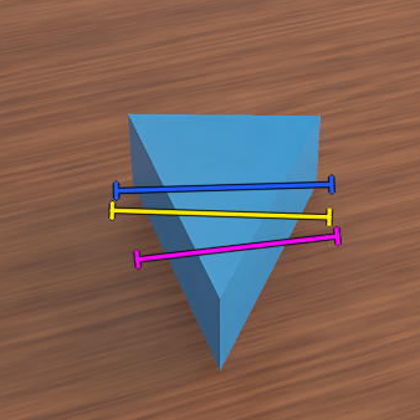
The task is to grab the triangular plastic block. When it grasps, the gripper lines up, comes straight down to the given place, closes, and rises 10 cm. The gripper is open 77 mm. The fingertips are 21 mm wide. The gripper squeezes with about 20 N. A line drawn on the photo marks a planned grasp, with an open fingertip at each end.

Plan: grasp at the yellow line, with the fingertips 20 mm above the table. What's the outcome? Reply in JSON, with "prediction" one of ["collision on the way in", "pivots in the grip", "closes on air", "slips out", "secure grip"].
{"prediction": "secure grip"}
